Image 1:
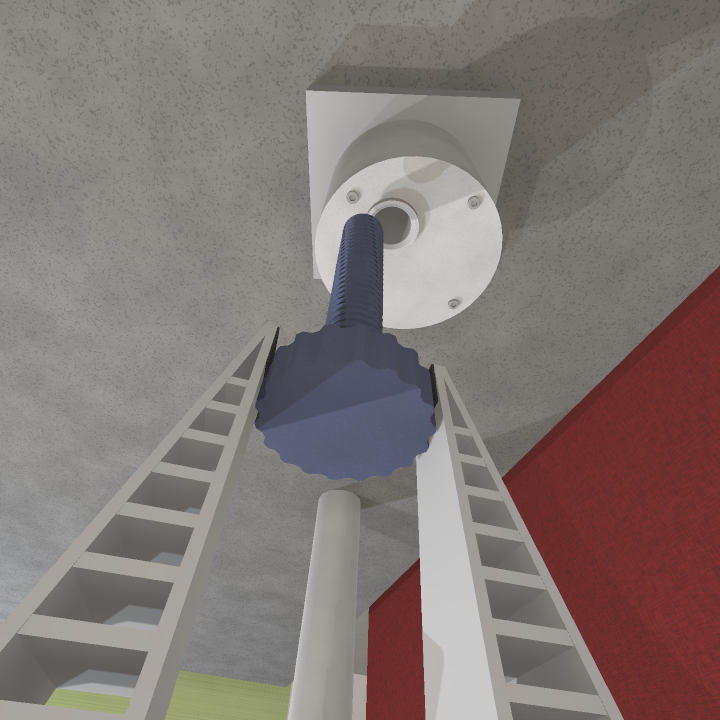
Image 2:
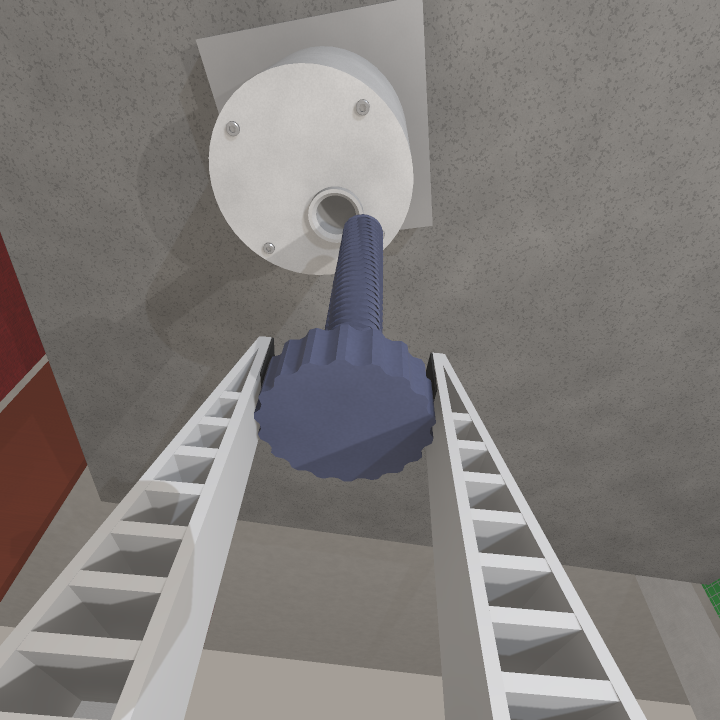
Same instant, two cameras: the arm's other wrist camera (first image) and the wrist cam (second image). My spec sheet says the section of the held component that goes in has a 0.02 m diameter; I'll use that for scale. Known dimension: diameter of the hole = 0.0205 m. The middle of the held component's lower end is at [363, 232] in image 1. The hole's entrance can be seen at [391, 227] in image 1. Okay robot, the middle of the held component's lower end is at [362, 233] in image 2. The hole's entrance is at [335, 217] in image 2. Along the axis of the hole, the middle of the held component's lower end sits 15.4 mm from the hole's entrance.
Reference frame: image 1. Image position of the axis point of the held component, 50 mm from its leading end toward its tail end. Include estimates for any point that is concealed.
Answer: [358, 285]
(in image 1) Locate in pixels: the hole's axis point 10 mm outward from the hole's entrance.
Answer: [391, 236]
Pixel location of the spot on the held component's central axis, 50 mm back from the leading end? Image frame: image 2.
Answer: [357, 286]
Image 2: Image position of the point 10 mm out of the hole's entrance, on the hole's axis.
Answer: [333, 225]
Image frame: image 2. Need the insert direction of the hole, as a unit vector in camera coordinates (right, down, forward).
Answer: [0.05, -0.64, 0.77]
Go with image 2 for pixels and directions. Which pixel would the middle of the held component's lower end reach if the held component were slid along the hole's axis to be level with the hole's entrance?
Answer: [364, 220]
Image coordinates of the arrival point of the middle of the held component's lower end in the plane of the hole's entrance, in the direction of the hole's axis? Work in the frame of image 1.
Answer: [364, 219]
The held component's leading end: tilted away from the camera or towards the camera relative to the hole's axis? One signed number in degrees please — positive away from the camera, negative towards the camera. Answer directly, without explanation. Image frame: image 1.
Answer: 0.0
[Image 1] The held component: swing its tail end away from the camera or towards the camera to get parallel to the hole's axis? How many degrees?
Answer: 0.0°
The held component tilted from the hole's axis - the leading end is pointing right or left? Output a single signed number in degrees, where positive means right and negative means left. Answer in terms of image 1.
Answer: 0.0
